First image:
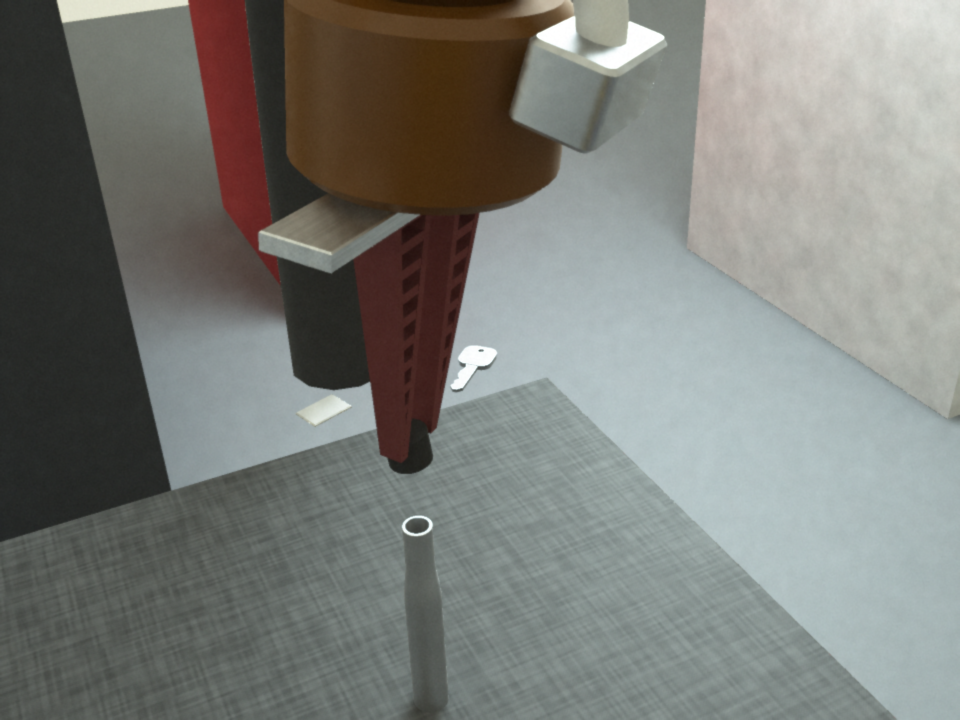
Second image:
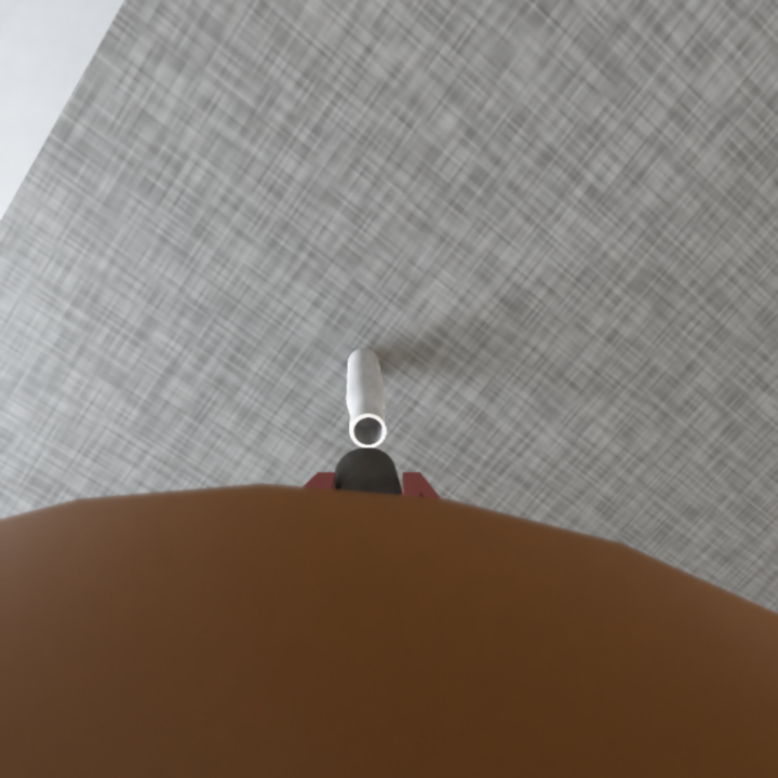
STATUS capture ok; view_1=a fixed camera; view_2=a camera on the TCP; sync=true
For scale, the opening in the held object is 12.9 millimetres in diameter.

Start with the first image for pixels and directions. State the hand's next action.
Tilt the held object's back end 7° right, pivoting on its leading end. Move the held object 1.9 mm closer to the camera. Then slide it straight on.
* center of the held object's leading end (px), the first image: (411, 460)
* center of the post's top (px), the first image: (417, 525)
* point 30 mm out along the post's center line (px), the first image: (411, 460)
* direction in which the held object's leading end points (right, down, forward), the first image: [0.15, 0.83, 0.54]
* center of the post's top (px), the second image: (368, 431)
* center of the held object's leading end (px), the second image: (365, 474)
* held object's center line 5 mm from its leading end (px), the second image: (367, 484)
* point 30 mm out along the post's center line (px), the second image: (371, 471)
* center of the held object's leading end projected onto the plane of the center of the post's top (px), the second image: (363, 435)
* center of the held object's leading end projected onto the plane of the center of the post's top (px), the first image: (416, 522)
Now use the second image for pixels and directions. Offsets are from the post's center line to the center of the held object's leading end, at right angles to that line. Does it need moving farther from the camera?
No.
